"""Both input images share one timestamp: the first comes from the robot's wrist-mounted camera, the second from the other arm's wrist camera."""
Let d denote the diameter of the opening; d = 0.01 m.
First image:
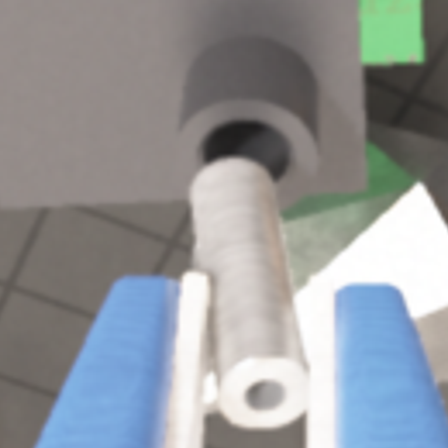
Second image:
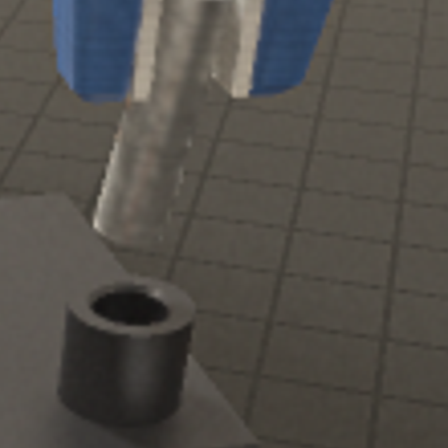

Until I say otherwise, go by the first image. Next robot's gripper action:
Swing the gripped bushing's tail end 8° to the left, pivoting on its leading end. Move the gripped bushing 1 mm to the right and 2 mm away from the viewer. Then push it straight in.
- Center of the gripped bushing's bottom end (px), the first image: (232, 193)
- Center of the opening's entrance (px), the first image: (246, 160)
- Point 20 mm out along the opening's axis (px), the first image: (237, 271)
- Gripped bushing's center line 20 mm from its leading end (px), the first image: (252, 314)
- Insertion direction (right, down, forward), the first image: [0.01, -0.66, 0.75]
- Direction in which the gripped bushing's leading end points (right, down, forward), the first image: [-0.14, -0.66, 0.74]
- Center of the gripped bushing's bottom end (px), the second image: (127, 230)
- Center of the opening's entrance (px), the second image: (131, 304)
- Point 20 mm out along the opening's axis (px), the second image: (151, 158)
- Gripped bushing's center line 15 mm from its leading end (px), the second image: (160, 118)
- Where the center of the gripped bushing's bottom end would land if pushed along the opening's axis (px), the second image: (119, 296)
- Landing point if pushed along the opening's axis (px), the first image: (236, 144)
